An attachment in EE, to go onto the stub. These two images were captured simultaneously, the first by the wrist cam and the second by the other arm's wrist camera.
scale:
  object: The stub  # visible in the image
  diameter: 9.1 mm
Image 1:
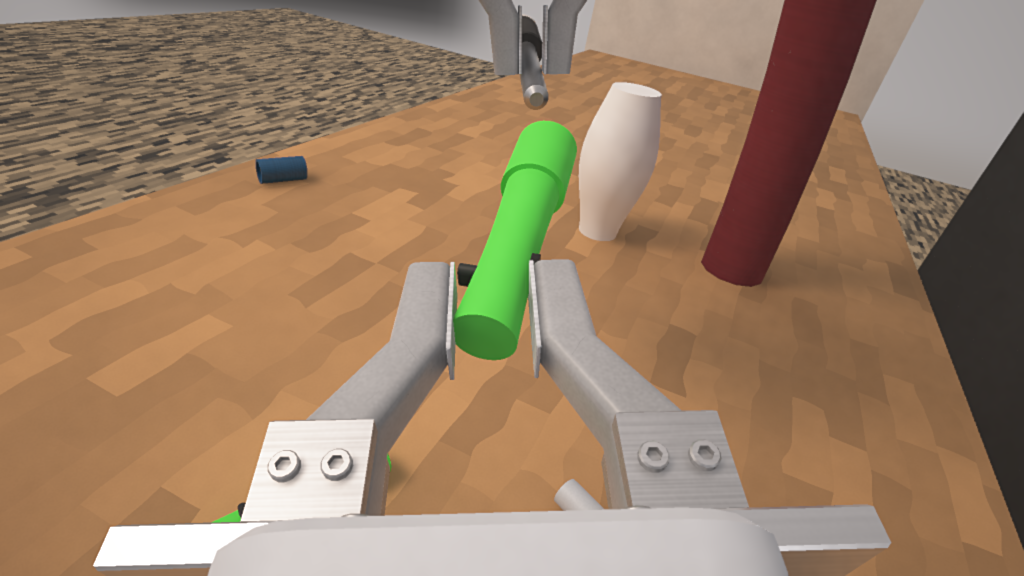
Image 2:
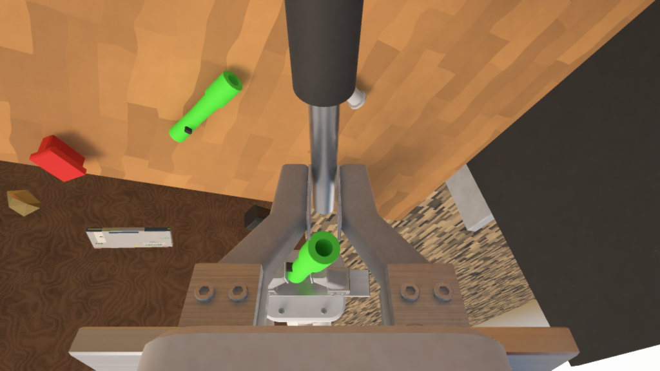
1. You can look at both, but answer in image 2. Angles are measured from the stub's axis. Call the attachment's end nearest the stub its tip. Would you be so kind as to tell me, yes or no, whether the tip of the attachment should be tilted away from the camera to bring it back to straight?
Yes
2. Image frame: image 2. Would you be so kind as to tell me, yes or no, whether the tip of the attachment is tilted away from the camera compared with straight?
No
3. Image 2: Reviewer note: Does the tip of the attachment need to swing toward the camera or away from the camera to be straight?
The tip needs to swing 9° away from the camera.
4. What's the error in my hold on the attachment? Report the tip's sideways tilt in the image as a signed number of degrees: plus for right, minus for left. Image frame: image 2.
15°
